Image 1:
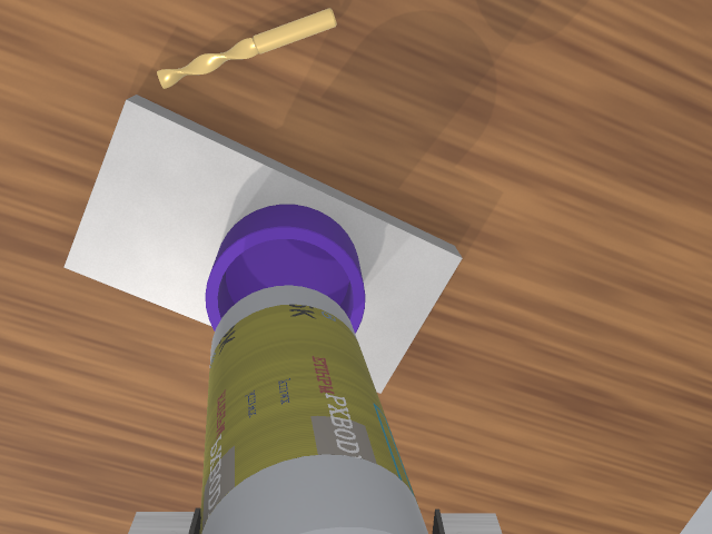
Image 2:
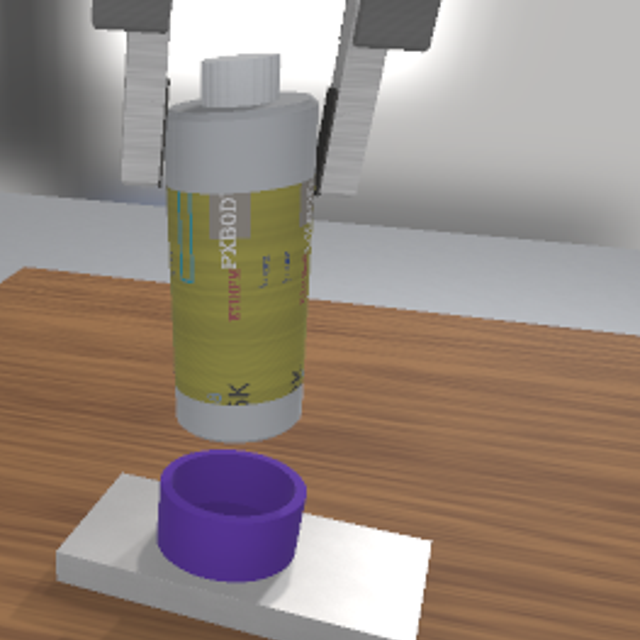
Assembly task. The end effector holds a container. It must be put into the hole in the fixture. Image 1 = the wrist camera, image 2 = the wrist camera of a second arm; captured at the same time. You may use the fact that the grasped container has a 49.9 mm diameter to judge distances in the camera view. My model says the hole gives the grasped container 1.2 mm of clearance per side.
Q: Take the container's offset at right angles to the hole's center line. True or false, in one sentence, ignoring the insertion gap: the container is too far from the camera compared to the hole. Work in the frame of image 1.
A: True, it is too far from the camera.

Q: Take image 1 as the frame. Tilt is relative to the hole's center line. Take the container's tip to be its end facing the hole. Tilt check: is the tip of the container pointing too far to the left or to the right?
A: left

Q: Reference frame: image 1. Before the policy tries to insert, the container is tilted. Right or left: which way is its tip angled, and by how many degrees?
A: Left, 6 degrees
